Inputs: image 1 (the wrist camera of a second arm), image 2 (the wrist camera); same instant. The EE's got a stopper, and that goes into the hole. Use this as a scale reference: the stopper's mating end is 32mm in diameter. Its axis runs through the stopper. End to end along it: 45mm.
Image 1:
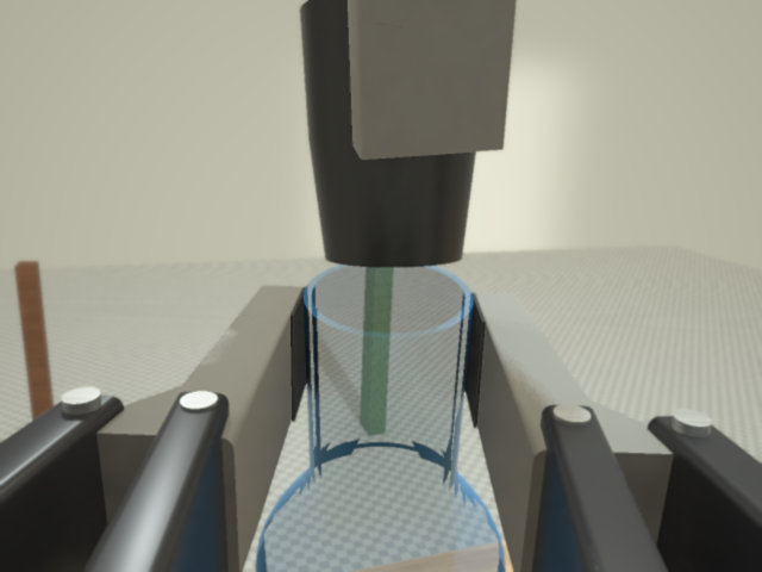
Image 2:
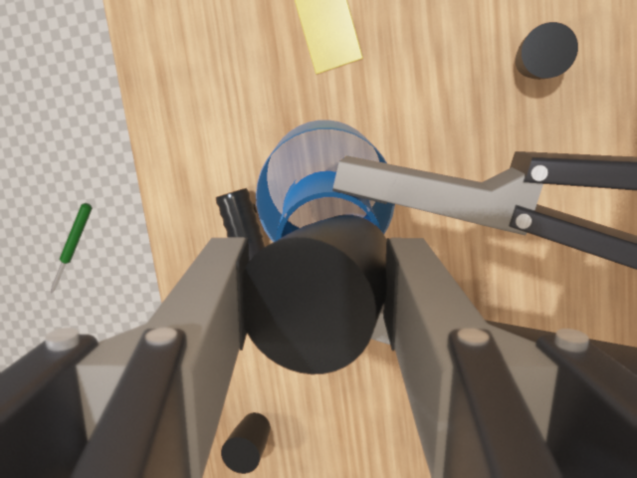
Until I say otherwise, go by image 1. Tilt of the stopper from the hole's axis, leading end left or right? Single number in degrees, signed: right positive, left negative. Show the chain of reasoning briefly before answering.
Leading end at (393, 257)
10 mm back along its center line: (393, 206)
If it were straight, that would be at (395, 209)
The difference has a component of 1.8 px left
At about 5.24 px/mm, that's 1.8 / 5.24 = 0.3 mm
Its rear end leans asin(0.3 / 10) = 2° that way, so its leading end points right
=> 2

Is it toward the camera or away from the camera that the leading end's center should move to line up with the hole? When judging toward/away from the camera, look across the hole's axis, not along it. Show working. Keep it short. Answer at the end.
Image 1: leading end at (393, 257), hole at (388, 293)
Image 2: leading end at (348, 256), hole at (329, 245)
Let g be the gap along the axis, d the offset away from image 1's camera, and s the offset to the right in image 1
s ≈ 0.8 mm
In image 1 it looks 7.1 mm out along the axis: 0.89 g + 0.46 d = 7.1
In image 2 it looks 5.8 mm across the axis (right is positive): -0.96 d + 0.29 s = 5.8
Solving: g = 11.0 mm, d = -5.8 mm
=> Away

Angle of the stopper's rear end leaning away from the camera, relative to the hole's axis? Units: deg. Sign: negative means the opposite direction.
16

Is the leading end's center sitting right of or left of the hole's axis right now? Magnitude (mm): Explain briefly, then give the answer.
Leading end at (393, 257), hole at (388, 293)
Gap along the axis ≈ 11.1 mm
Pushed straight in, it lands at (392, 306)
Its miss has a component of 4.0 px right
Scale that way ≈ 4.81 px/mm
Offset = 4.0 / 4.81 = 0.8 mm
=> Right, 0.8 mm
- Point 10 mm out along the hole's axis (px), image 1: (389, 250)
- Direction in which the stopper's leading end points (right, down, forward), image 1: [0.01, 0.98, 0.18]
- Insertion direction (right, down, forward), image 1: [-0.02, 0.89, 0.45]
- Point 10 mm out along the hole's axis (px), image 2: (329, 254)
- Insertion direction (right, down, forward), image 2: [0.00, -0.27, 0.96]
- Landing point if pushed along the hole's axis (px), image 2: (346, 246)
